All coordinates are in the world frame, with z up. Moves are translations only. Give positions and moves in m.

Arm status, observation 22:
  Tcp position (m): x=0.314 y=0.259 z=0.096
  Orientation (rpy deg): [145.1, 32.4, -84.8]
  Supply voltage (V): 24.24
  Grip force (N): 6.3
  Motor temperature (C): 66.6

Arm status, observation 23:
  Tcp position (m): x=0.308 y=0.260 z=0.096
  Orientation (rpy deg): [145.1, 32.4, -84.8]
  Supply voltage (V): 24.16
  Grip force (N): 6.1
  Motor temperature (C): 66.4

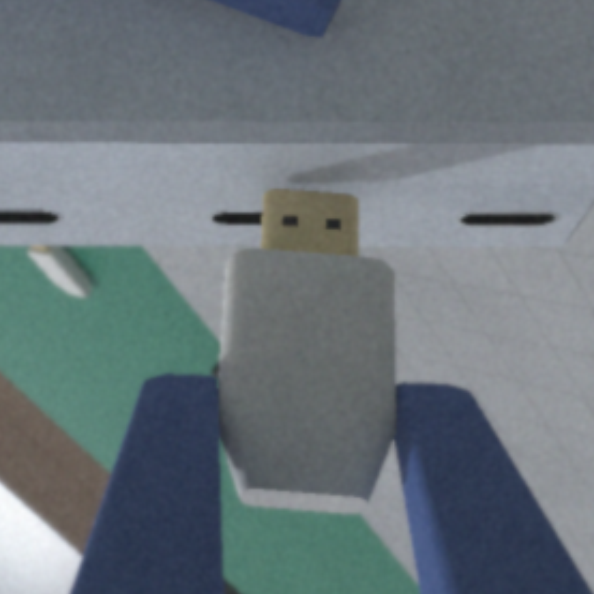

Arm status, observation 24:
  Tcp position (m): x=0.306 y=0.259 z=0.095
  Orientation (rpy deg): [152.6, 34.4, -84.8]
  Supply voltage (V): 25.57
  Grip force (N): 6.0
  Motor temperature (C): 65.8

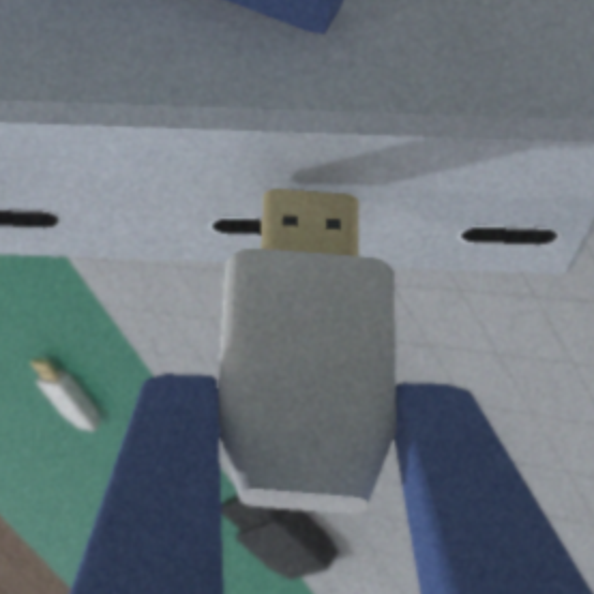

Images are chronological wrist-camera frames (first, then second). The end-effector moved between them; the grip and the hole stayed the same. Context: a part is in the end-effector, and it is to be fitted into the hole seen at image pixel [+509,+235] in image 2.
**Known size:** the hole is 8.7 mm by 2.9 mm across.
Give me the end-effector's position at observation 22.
x=0.314 y=0.259 z=0.096
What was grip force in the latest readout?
6.0 N
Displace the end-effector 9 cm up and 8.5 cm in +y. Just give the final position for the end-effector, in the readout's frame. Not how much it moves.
x=0.306 y=0.344 z=0.185
